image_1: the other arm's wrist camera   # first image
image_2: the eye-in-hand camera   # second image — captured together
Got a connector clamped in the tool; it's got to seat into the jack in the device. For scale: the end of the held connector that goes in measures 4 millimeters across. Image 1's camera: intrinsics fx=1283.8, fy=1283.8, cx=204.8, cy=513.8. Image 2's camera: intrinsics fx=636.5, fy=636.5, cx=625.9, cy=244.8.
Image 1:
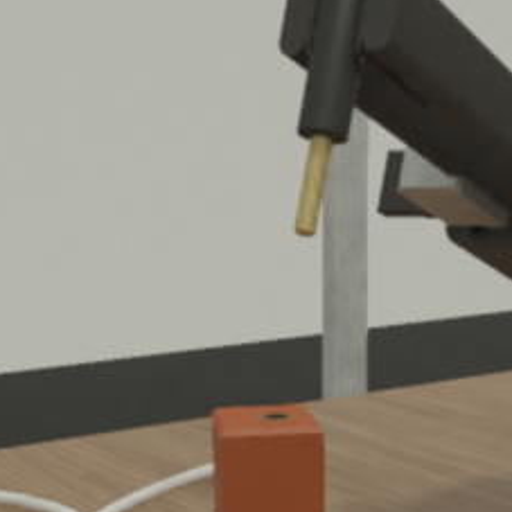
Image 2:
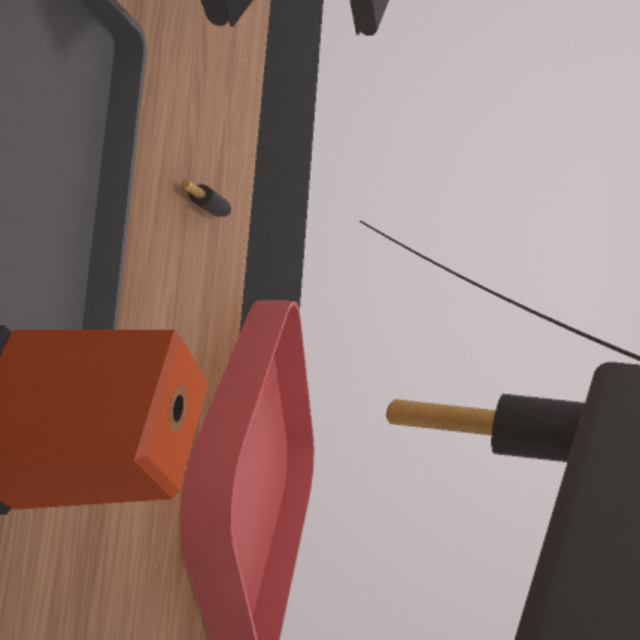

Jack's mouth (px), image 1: (275, 416)
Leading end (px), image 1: (304, 235)
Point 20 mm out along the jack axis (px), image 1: (274, 307)
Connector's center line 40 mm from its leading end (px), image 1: (344, 15)
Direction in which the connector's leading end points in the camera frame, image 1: [-0.18, 0.98, 0.02]
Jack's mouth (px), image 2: (178, 408)
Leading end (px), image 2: (389, 411)
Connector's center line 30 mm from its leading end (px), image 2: (573, 431)
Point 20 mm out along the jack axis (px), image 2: (316, 403)
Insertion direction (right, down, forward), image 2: [-0.96, -0.03, -0.28]
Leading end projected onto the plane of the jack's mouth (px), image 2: (158, 419)
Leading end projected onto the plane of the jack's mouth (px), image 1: (305, 410)

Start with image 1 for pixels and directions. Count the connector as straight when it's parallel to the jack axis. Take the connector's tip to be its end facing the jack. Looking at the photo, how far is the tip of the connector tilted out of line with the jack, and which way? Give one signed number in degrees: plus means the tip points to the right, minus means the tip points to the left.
-11°

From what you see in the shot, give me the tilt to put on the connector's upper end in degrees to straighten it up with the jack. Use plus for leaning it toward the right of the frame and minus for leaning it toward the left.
-11°

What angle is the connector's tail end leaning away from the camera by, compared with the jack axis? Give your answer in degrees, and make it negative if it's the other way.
16

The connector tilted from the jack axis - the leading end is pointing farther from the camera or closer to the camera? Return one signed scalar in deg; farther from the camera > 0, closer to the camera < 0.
-16

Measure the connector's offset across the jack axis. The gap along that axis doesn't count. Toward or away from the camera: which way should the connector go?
Toward the camera

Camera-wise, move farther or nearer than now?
Nearer

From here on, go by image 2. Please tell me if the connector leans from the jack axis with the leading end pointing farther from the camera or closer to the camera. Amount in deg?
Farther, 18°

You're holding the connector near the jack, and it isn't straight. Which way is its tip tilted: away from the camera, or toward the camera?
away
